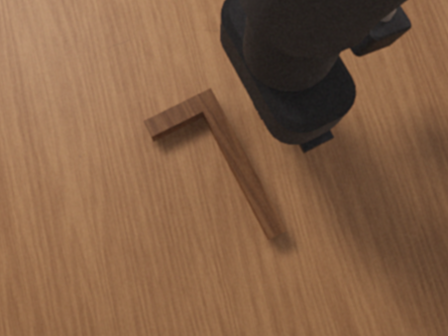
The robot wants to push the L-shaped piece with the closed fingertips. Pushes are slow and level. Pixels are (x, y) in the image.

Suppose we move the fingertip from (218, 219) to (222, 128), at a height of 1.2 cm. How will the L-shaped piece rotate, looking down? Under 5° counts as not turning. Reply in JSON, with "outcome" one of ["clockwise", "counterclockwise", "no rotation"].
{"outcome": "no rotation"}
